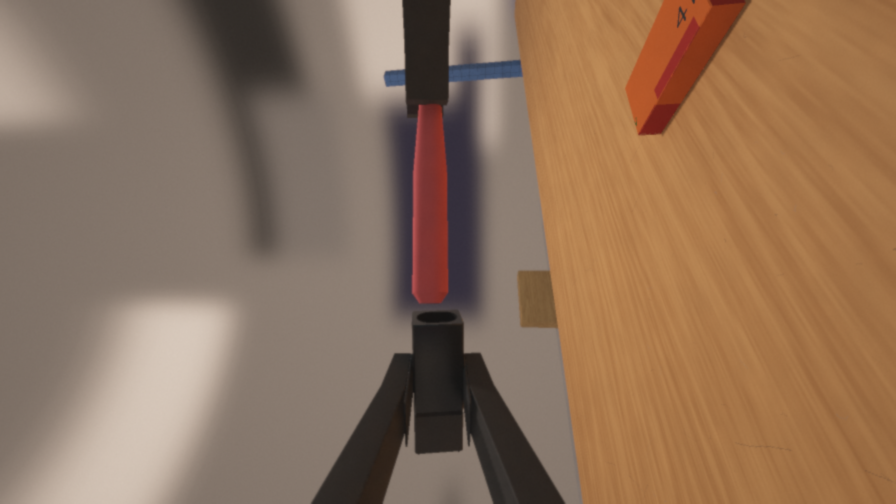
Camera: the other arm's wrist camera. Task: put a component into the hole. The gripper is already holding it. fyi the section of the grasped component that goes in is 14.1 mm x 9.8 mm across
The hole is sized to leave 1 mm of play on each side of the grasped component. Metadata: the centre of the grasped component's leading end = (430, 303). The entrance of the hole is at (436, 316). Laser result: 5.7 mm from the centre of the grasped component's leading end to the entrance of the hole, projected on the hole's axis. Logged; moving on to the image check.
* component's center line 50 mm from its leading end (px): (430, 180)
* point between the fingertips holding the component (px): (425, 109)
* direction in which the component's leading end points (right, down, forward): [0.01, 0.99, -0.17]
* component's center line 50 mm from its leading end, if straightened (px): (428, 169)
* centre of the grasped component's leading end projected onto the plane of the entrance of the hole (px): (430, 317)
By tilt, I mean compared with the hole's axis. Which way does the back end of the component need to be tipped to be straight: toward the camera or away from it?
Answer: The back end needs to be tipped toward the camera.
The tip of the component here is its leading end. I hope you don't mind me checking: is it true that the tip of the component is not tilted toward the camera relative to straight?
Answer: No
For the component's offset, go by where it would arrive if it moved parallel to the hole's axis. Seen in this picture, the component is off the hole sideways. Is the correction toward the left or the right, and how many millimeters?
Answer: Toward the right, 3 mm
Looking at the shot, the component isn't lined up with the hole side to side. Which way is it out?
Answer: Left
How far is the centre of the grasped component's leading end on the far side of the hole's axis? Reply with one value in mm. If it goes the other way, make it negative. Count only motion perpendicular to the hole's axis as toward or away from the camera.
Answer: 0
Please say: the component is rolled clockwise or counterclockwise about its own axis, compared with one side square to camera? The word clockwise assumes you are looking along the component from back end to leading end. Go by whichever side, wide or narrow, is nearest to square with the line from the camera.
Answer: clockwise
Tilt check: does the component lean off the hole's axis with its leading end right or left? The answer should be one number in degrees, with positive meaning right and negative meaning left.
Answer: -0.4
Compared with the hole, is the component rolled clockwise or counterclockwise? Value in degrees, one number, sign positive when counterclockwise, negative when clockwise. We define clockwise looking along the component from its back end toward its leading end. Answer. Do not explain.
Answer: -26.0
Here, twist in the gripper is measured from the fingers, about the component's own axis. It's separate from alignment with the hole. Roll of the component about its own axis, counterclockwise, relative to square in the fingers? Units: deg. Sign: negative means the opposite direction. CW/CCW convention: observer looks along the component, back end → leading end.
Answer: -26.3
